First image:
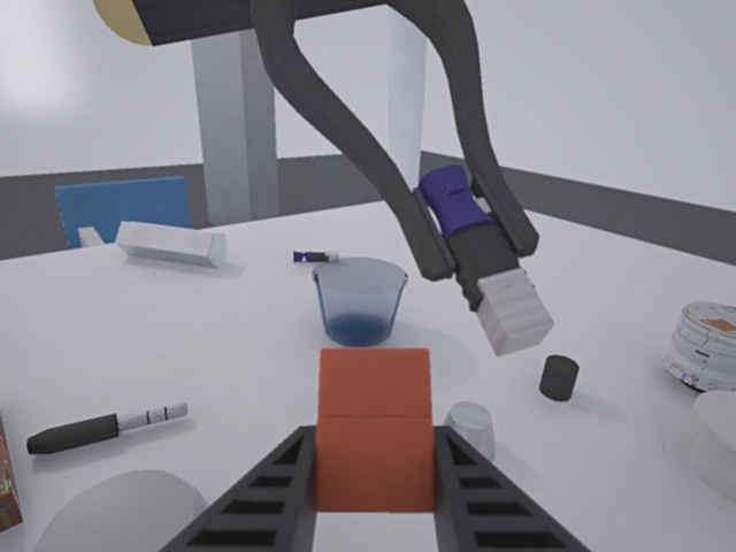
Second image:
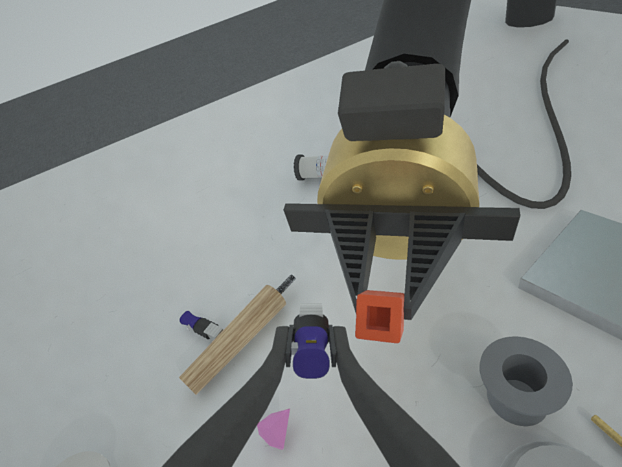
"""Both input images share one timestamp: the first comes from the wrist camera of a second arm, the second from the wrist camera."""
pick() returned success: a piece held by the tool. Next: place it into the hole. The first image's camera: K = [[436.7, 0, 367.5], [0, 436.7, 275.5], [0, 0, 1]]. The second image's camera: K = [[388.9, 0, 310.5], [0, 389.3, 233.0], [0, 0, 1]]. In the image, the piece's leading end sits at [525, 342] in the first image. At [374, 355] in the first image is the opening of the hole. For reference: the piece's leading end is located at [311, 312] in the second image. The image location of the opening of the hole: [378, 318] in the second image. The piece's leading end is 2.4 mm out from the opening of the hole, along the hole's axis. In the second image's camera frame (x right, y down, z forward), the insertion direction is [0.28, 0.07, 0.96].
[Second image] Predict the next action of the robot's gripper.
Tilt the piece's back end 15.9° left and 14.4° toward the top of the picture, pivoting on its tip. Move the piece 27.4 mm right and 1.6 mm toward the bottom of the picture. Then slide it straight in.
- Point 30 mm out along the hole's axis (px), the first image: [374, 206]
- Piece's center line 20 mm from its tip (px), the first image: [479, 255]
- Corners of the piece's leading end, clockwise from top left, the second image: [300, 303], [321, 303], [321, 322], [300, 322]
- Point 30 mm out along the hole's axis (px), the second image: [367, 331]
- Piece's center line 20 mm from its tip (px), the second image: [311, 333]
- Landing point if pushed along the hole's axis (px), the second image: [312, 312]
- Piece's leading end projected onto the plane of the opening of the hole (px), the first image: [526, 355]

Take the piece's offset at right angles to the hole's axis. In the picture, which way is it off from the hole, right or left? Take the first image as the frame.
right

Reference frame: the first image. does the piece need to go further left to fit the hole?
yes

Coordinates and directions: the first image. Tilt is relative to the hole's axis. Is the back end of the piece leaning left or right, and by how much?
Left, 18.9°

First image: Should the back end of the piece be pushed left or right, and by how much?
Right, 18.9°
